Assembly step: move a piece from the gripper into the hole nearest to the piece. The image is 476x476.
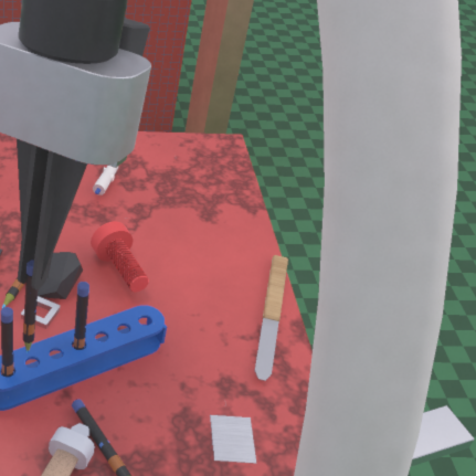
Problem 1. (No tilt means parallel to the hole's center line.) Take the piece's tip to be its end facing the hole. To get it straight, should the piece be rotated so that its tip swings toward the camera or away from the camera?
Away from the camera
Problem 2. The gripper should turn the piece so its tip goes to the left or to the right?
So the tip goes to the right.
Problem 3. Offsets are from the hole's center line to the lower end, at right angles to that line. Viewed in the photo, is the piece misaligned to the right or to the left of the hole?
Left
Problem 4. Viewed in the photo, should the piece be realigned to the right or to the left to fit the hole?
Right
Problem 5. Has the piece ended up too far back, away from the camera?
Yes
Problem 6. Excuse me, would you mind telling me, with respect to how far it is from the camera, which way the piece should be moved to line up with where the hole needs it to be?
Nearer the camera
